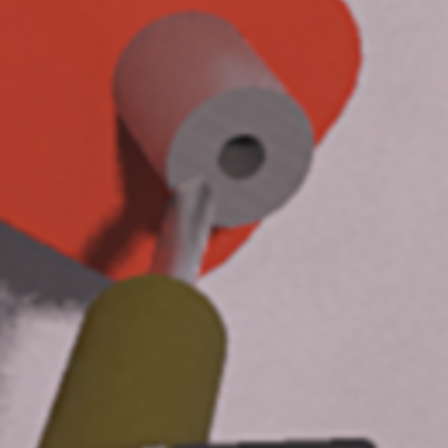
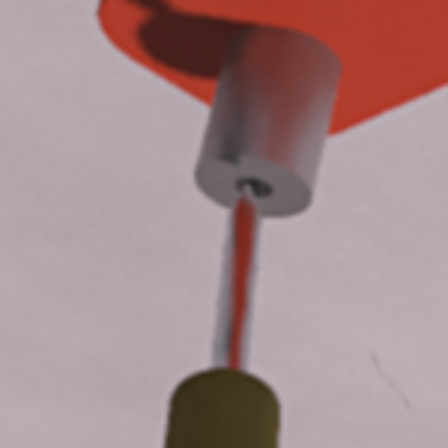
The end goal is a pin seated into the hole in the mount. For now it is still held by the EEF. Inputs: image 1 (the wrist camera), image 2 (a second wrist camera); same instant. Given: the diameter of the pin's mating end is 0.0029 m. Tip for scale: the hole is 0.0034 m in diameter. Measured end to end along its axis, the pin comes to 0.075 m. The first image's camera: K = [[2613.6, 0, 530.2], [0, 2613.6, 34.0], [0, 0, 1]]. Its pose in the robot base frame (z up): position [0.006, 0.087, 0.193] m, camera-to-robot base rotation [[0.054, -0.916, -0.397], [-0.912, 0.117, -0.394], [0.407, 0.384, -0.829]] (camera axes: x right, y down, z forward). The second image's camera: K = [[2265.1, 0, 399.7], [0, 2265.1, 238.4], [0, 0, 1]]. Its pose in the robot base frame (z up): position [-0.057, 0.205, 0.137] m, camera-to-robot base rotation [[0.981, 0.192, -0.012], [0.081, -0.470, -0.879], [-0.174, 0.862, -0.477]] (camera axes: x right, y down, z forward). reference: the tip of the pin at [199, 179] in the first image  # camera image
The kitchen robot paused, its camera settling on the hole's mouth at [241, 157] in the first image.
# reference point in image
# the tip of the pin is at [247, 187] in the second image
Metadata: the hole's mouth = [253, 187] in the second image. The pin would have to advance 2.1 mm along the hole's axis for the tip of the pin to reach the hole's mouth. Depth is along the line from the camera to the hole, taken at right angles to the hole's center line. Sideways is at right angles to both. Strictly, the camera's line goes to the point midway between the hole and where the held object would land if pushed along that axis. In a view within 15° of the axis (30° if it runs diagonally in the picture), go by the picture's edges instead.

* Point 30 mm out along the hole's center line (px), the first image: [406, 378]
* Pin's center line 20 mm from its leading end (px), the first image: [166, 295]
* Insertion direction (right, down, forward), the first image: [-0.41, -0.38, 0.83]
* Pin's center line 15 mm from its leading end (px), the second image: [235, 304]
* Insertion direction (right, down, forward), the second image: [0.17, -0.86, 0.48]
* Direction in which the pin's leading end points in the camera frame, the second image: [0.01, -0.63, 0.78]
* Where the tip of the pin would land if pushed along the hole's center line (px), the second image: [252, 166]
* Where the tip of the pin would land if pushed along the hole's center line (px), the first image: [190, 166]

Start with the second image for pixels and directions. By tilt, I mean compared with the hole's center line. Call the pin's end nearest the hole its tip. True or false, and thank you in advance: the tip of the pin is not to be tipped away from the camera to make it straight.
True

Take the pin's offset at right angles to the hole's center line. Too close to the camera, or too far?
Too close.

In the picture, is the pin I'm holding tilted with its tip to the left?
Yes

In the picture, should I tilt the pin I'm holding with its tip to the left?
No

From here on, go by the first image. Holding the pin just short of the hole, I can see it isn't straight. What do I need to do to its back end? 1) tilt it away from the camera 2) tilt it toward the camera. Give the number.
1
